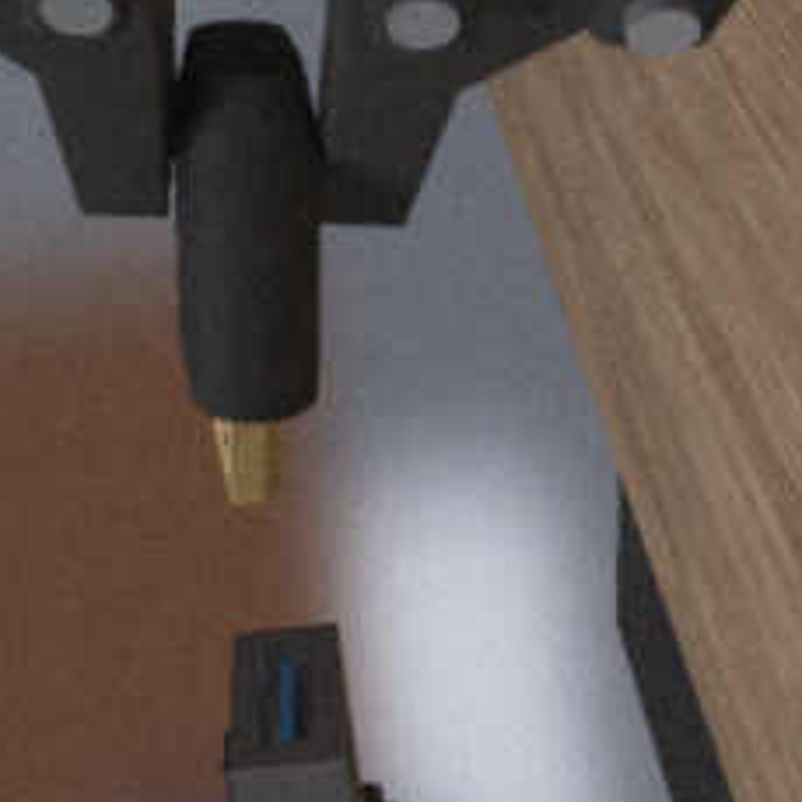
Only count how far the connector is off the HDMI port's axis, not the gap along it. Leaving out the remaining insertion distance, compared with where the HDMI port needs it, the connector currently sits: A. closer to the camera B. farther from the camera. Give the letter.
B

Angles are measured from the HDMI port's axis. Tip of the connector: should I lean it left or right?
Right.

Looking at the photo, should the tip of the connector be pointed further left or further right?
It should be pointed further right.

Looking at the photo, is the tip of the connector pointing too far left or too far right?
It's pointing too far left.

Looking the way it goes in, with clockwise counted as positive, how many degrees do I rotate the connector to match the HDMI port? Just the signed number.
+8

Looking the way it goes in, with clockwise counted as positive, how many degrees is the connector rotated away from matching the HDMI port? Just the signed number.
-8
